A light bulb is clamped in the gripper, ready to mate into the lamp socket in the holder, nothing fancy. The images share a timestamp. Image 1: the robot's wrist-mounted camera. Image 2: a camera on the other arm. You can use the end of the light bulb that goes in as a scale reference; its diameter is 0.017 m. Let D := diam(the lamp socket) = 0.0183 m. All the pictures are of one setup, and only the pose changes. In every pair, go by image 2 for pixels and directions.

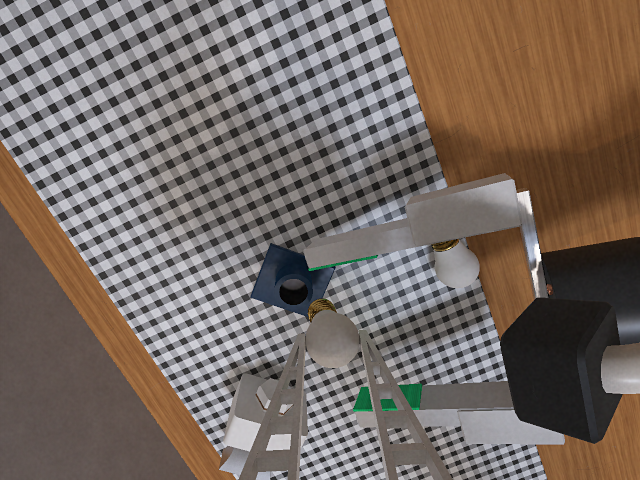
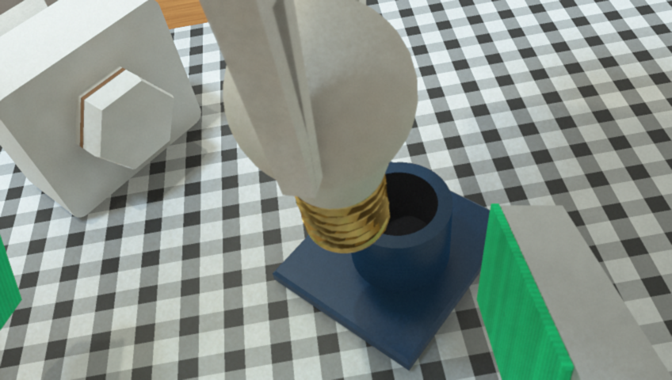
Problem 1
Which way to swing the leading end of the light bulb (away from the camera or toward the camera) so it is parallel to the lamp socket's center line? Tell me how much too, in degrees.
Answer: 6° toward
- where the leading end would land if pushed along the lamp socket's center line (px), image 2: (353, 258)

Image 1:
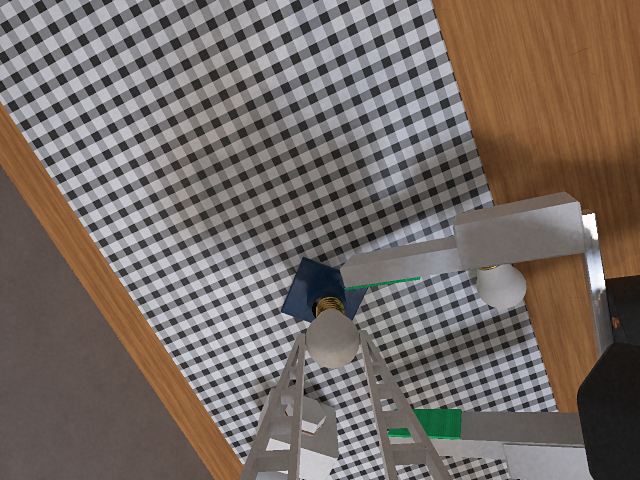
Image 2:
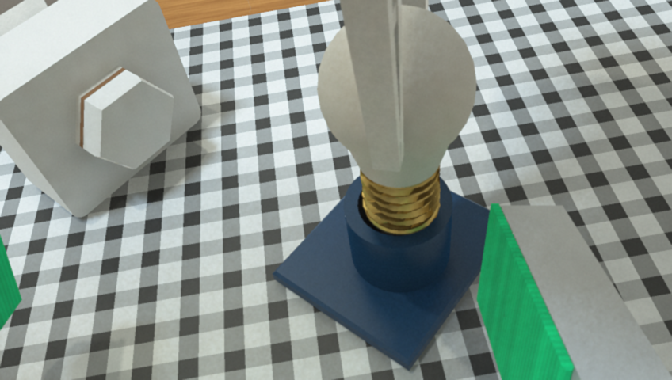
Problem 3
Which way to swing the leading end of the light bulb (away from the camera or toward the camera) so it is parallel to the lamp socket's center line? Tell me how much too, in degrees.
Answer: 0°
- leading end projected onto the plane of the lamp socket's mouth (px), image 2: (401, 209)

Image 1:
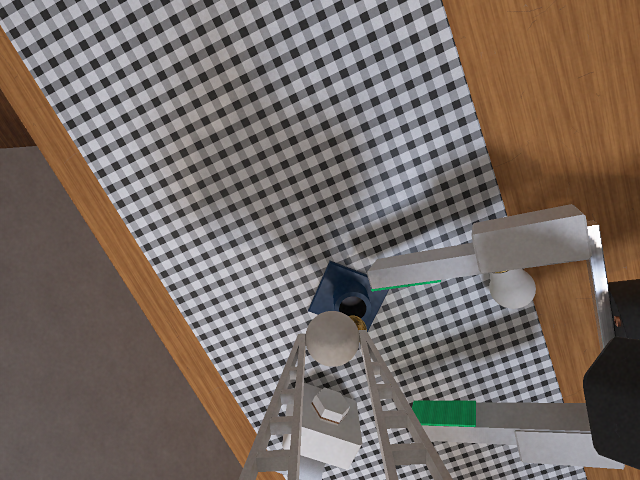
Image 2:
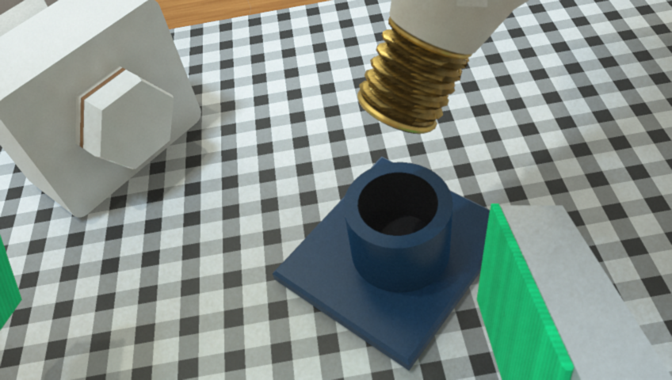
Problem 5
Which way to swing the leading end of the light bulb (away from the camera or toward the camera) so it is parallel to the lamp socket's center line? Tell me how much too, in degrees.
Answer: 19° away
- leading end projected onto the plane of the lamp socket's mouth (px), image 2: (399, 196)

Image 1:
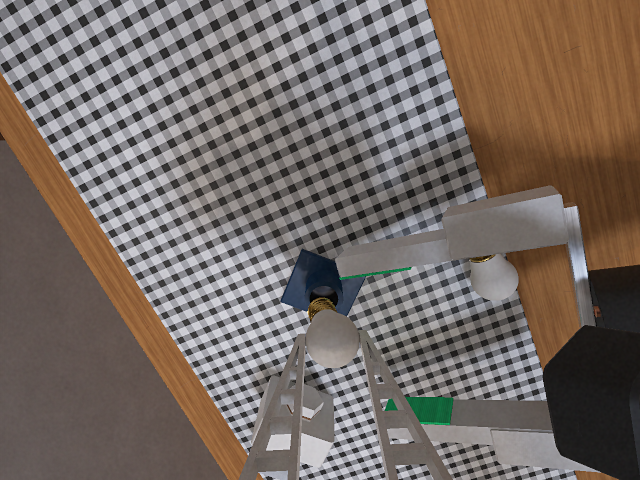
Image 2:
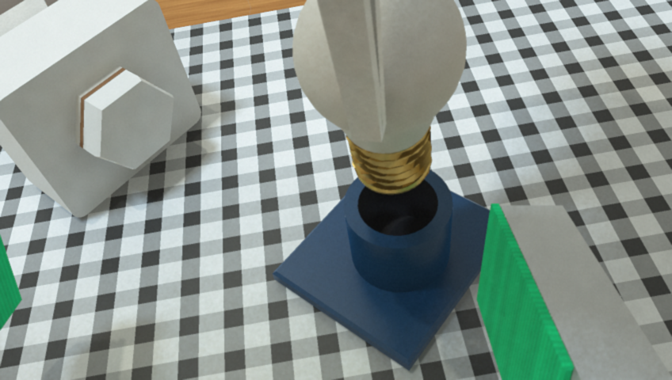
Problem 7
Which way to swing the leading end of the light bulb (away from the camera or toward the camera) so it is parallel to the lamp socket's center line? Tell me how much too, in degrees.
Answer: 10° toward
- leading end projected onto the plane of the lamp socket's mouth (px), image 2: (394, 196)
